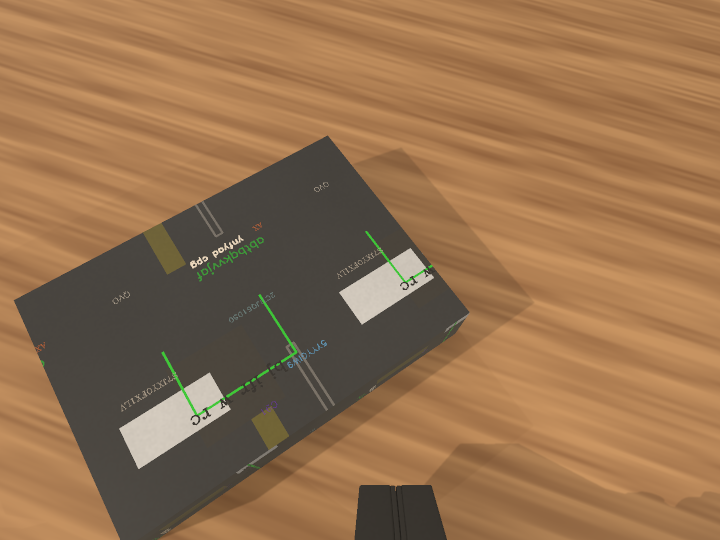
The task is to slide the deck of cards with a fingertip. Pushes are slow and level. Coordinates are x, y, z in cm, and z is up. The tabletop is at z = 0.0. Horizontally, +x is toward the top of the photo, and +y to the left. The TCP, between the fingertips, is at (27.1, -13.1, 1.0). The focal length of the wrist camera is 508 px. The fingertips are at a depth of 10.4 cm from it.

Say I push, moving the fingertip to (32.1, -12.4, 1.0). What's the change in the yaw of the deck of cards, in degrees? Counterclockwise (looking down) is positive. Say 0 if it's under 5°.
30

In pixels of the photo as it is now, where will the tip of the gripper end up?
(359, 293)

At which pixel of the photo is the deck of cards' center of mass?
(249, 318)

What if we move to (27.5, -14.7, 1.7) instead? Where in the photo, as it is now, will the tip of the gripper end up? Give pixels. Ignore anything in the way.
(479, 500)

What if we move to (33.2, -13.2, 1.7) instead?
(393, 240)

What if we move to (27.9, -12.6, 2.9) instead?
(375, 474)
